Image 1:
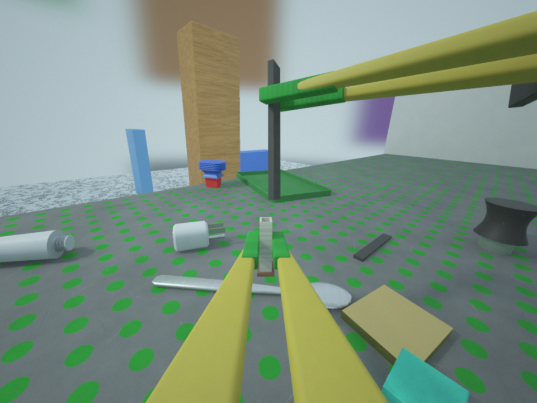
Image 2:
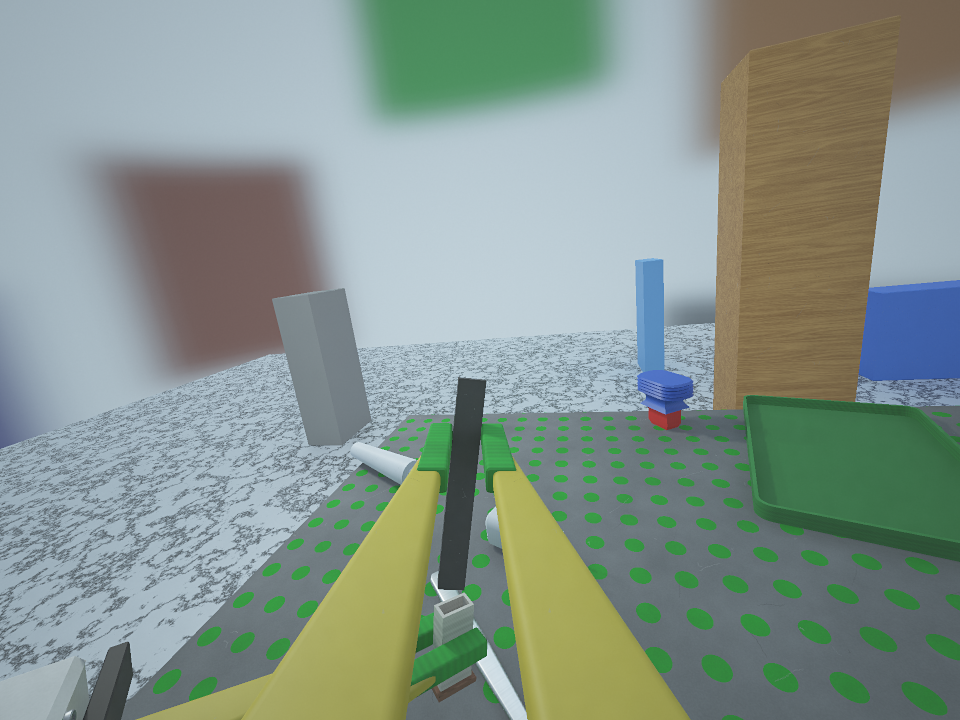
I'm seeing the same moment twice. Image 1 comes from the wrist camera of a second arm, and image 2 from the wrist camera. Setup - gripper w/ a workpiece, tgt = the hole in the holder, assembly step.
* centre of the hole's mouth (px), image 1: [265, 219]
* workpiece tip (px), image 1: [274, 199]
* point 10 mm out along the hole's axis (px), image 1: [265, 203]
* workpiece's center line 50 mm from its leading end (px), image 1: [274, 115]
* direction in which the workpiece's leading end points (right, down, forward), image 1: [0.00, 1.00, 0.03]
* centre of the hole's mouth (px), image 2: [454, 604]
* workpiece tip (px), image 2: [450, 586]
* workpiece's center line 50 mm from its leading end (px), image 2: [464, 457]
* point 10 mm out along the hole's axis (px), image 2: [454, 581]
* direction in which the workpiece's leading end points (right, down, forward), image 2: [-0.10, 0.99, 0.05]
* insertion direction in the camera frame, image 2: [-0.04, 0.99, 0.10]
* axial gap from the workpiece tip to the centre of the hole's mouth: 13.2 mm
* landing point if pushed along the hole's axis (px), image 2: [449, 618]
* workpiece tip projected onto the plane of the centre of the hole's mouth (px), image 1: [274, 221]

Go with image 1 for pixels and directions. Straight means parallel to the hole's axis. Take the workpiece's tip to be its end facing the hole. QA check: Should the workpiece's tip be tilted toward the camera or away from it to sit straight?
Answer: The tip should be tilted 5° away from the camera.

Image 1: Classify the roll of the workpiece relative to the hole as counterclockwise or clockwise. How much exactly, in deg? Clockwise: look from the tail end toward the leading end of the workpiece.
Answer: clockwise, 27 degrees

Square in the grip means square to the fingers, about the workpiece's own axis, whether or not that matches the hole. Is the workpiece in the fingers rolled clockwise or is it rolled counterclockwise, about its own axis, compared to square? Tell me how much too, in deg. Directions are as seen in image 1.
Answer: counterclockwise, 5 degrees

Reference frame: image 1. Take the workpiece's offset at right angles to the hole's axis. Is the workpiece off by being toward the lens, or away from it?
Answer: Toward the lens, 4.8 mm.

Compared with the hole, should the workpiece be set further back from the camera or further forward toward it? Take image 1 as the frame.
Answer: Further back

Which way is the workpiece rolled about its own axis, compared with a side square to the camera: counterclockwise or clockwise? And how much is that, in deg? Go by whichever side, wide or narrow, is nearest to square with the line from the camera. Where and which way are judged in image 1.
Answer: Unclear from this view: somewhere between 28 degrees clockwise and 0 degrees. I'd look again from closer, or from another side.

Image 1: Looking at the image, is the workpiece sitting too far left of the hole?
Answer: No

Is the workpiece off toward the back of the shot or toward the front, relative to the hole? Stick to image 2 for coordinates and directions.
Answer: Toward the front

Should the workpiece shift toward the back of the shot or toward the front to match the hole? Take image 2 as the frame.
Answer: Toward the back
